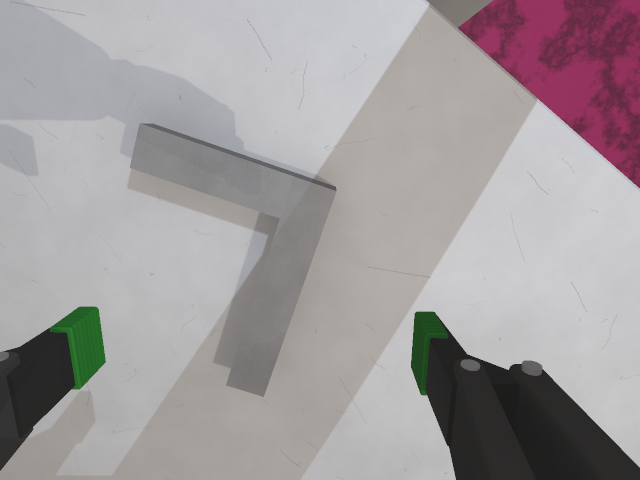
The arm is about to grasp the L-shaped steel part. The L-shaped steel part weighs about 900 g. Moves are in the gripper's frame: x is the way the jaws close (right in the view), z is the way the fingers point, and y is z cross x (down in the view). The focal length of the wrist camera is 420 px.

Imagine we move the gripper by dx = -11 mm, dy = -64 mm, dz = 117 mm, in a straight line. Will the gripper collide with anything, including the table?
Yes.
